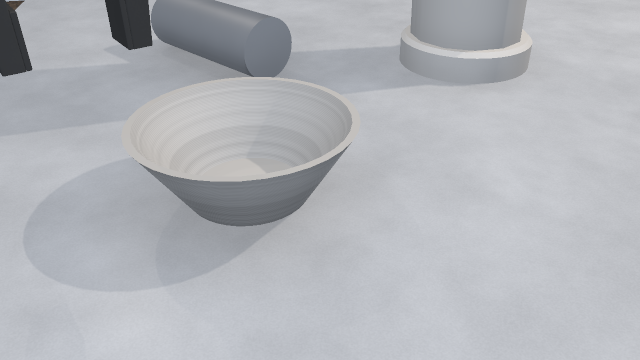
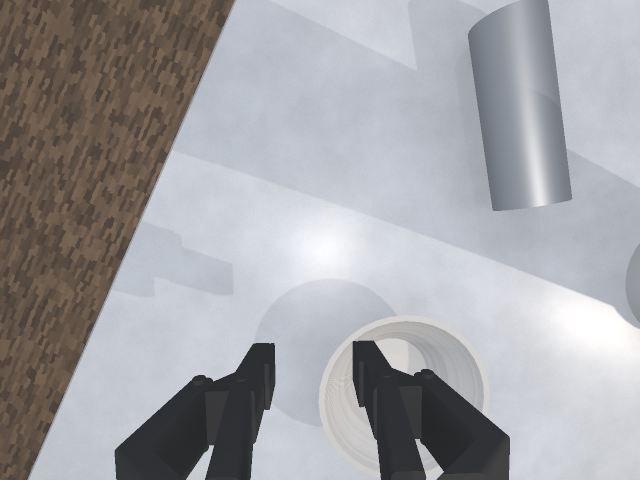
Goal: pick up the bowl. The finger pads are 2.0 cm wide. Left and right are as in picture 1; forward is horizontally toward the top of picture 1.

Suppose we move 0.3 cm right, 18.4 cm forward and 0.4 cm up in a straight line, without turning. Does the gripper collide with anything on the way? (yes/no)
no
